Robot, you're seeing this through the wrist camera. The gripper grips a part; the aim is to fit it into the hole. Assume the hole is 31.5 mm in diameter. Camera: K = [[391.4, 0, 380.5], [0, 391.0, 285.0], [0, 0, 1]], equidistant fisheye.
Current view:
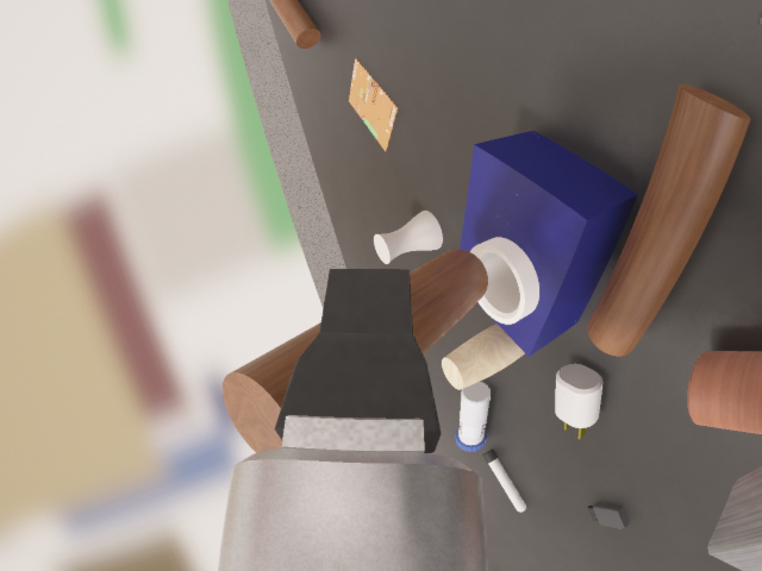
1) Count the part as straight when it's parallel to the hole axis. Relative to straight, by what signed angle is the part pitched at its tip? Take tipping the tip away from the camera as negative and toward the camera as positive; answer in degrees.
-31.4°
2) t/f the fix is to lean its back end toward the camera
false
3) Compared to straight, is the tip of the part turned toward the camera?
No
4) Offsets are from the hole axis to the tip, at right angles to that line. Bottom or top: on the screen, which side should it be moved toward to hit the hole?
bottom
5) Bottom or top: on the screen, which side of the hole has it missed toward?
top
